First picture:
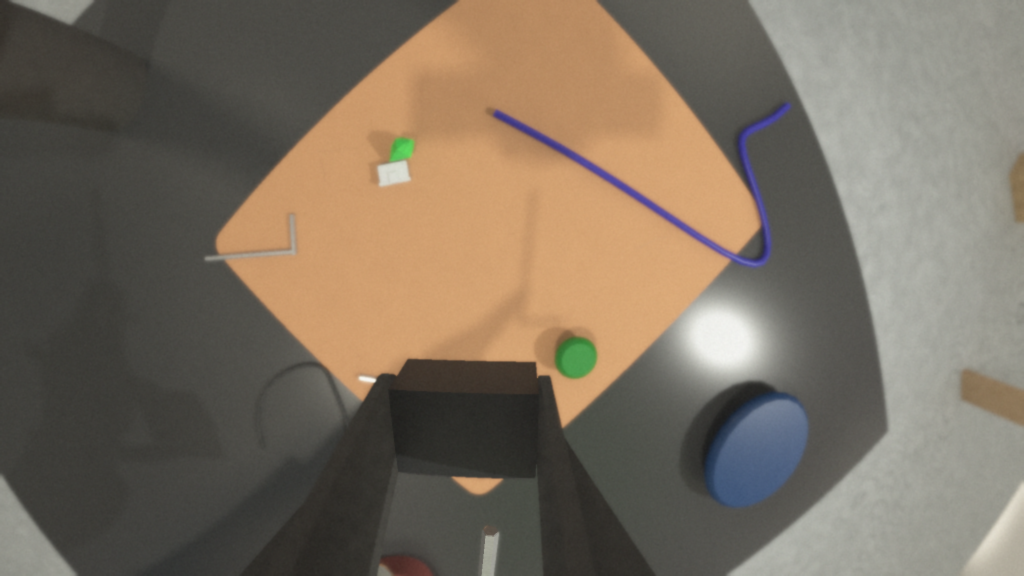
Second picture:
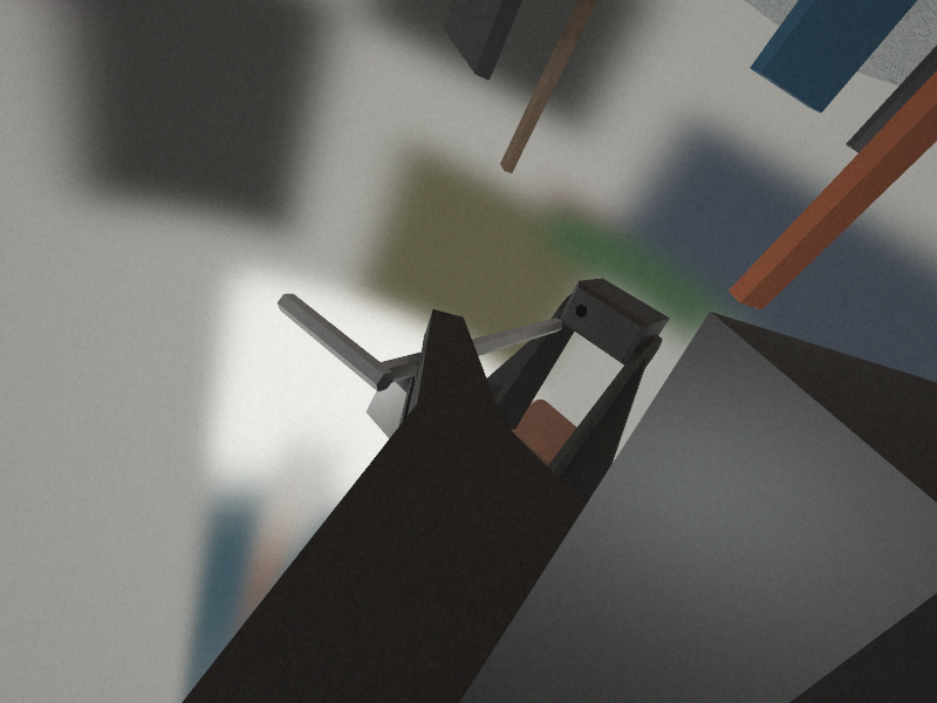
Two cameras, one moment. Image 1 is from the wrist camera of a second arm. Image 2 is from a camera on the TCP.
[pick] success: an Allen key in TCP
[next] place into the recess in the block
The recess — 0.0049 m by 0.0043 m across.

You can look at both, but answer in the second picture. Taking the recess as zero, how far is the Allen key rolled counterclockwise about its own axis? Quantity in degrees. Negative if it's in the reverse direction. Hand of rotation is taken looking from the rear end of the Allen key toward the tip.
+2

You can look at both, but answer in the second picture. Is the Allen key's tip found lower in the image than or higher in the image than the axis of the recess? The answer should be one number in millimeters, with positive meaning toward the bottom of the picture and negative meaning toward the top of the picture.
+2.6

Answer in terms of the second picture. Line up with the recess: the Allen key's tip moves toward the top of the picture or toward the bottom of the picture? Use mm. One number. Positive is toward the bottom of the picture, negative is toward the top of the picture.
-2.6

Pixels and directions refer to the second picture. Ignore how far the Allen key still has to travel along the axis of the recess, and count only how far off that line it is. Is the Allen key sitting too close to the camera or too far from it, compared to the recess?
Too close

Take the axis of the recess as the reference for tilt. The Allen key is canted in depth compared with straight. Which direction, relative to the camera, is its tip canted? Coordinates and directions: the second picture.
Away from the camera

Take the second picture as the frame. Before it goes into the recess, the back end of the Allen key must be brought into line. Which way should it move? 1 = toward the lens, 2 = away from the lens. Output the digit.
2
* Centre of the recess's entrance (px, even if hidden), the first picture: (504, 461)
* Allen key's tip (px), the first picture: (490, 530)
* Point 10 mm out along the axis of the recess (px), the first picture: (504, 495)
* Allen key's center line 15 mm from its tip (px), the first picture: (486, 565)
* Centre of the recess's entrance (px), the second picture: (581, 311)
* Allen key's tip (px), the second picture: (557, 324)
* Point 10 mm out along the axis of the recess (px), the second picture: (567, 314)
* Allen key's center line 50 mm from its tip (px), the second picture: (466, 350)
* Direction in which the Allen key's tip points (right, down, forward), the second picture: [0.56, -0.16, 0.81]
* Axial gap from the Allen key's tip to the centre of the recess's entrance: 21.6 mm
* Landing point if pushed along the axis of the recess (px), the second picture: (588, 317)
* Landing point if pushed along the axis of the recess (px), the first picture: (489, 462)
